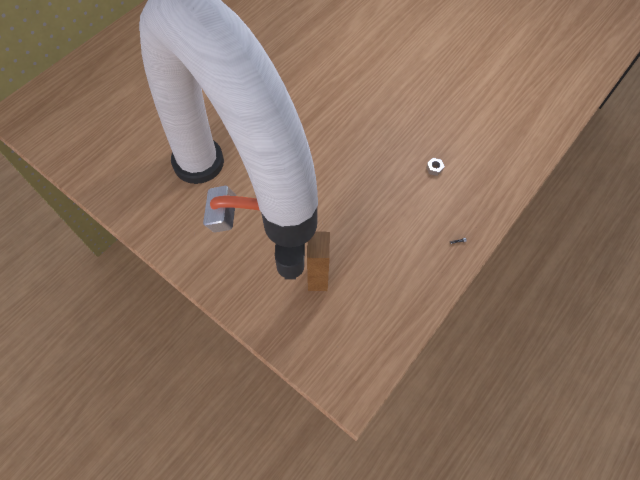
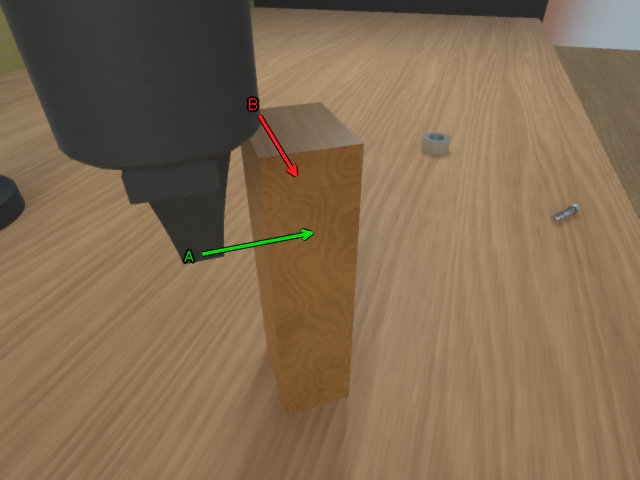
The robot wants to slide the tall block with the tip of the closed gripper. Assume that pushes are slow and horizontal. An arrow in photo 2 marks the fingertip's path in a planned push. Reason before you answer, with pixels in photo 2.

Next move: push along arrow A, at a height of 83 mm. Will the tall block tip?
Center of mass: [301, 275]
Path: [203, 253] to [311, 233]
The push is 83 mm up, and the edge of the base is 15 mm past the center of mass.
Tipping takes table friction over about 0.2, and most tables have more.
Answer: Yes.
